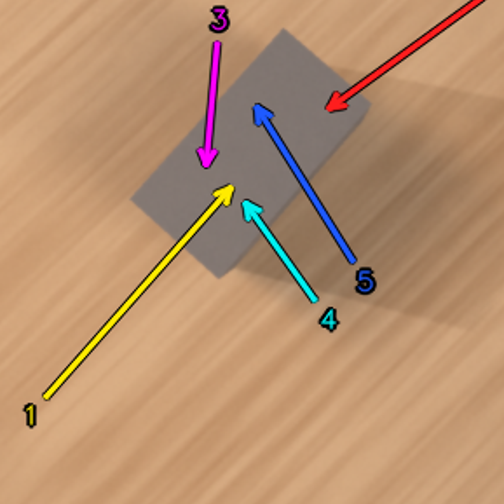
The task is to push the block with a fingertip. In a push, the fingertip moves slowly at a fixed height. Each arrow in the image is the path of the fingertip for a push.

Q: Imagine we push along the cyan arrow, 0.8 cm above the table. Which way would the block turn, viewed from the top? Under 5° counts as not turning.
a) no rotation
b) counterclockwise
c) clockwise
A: c
